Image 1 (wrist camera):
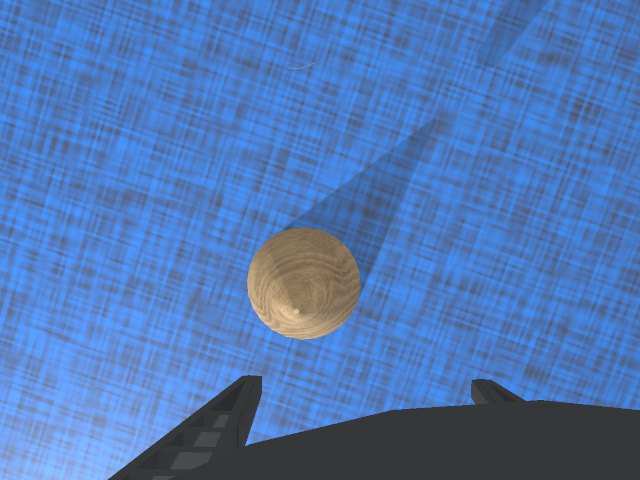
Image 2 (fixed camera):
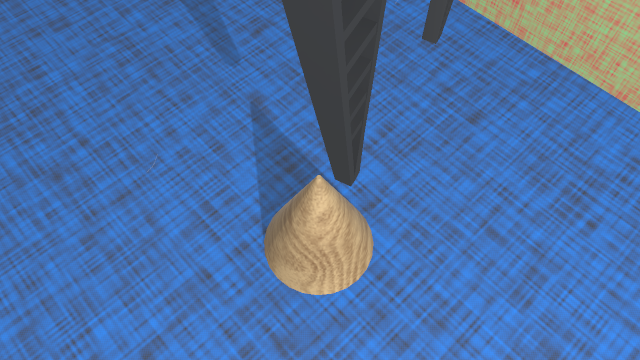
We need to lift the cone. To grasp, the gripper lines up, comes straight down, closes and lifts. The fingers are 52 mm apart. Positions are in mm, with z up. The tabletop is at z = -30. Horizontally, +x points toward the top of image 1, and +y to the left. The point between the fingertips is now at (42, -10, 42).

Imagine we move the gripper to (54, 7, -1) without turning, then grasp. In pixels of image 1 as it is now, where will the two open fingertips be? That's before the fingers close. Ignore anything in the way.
(224, 303) and (384, 305)

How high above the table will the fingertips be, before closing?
29 mm

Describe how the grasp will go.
It's held firmly, and lifts cleanly.

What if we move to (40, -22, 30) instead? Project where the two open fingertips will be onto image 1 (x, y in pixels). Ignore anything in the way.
(314, 377) and (506, 380)
